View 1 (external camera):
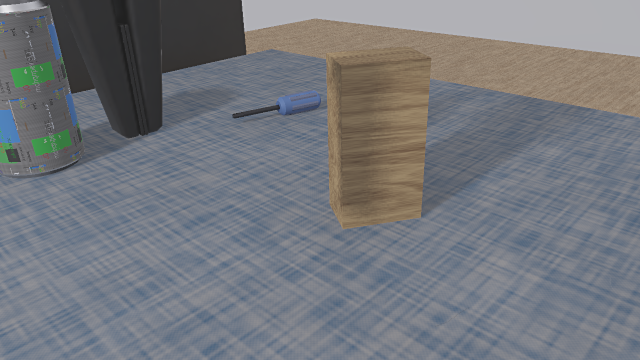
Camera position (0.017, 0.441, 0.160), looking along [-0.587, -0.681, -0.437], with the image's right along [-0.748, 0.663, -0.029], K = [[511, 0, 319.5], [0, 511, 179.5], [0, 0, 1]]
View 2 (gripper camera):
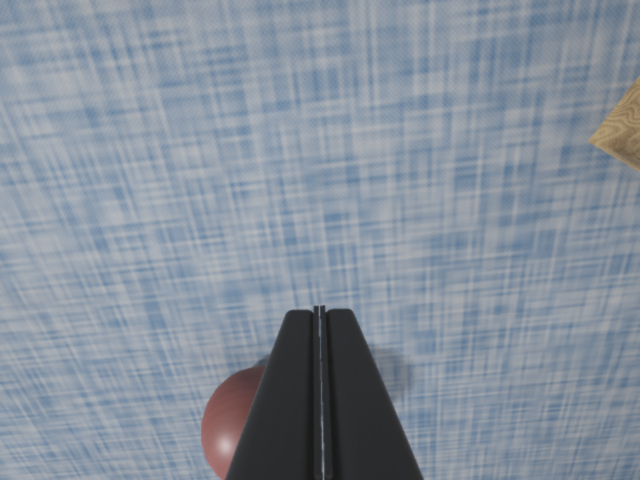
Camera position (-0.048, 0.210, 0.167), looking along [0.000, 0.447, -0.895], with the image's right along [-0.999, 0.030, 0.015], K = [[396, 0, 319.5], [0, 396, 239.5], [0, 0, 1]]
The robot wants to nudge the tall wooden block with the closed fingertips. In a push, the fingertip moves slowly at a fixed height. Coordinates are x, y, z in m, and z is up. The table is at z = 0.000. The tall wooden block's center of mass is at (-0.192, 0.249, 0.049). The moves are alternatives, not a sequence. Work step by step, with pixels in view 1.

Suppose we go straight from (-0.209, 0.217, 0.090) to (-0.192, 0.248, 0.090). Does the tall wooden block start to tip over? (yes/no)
Center of mass: (375, 138)
Path: (356, 56) to (375, 69)
The push is 0.090 m up, and the edge of the base is 0.016 m past the center of mass.
Tipping takes table friction over about 0.2, and most tables have more.
Answer: yes

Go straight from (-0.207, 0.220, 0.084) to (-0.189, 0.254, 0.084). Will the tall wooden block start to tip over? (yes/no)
Center of mass: (375, 138)
Path: (359, 66) to (380, 82)
The push is 0.084 m up, and the edge of the base is 0.016 m past the center of mass.
Tipping takes table friction over about 0.2, and most tables have more.
Answer: yes
